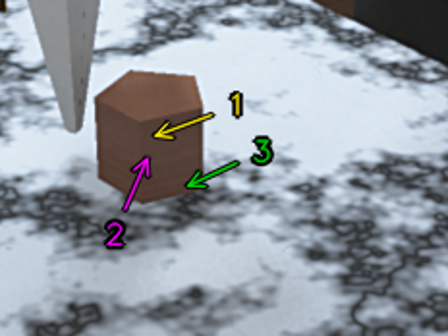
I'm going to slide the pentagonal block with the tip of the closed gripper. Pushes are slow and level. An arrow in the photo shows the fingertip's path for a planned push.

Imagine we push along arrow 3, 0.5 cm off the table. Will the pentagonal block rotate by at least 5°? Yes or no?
Yes
